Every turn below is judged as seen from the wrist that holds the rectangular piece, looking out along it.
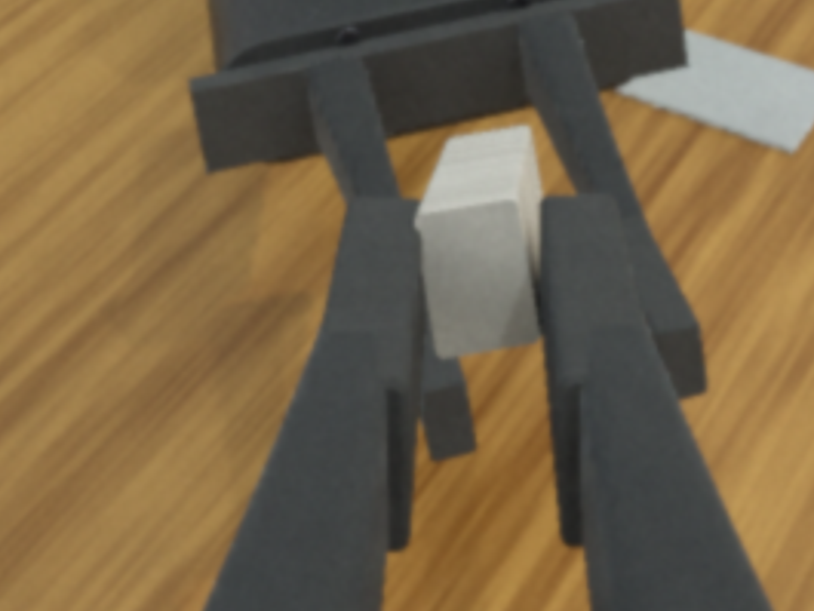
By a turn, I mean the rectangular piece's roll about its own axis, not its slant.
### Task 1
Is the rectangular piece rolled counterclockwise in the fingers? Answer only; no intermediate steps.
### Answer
Yes
